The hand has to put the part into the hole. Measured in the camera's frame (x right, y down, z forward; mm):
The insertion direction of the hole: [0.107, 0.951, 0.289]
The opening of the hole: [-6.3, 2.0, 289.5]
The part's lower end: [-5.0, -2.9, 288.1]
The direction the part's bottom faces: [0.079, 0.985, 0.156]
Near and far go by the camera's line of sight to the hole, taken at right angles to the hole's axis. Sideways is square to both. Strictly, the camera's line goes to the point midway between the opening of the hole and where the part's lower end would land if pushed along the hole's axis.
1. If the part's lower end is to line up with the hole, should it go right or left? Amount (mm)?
left, 1.8 mm

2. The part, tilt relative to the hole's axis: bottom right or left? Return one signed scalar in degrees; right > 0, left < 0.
-2

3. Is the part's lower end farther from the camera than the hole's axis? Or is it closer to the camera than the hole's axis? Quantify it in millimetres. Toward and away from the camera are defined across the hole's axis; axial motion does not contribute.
0.0 mm

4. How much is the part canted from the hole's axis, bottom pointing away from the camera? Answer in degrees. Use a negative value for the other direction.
-8
